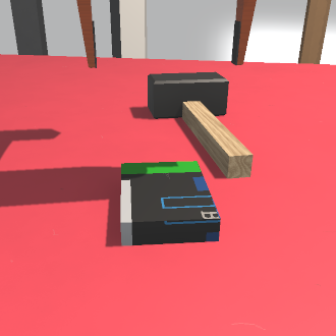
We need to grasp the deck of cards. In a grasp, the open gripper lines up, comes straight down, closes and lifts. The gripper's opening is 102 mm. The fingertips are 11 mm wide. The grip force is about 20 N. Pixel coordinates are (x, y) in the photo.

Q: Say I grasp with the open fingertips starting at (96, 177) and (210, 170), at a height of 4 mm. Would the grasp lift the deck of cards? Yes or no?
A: No
